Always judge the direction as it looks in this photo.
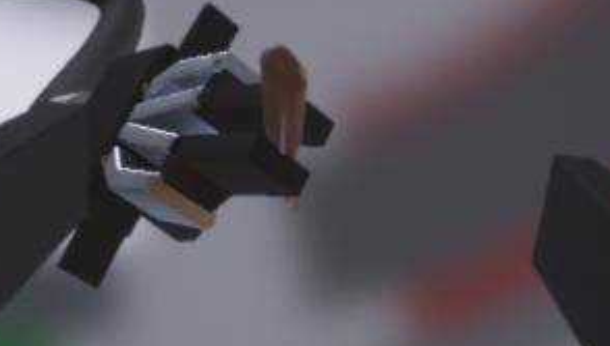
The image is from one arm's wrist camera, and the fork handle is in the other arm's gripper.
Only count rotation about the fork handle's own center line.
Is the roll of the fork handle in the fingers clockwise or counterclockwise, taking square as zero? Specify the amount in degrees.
29° clockwise
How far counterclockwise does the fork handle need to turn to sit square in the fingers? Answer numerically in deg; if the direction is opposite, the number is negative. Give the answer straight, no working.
29
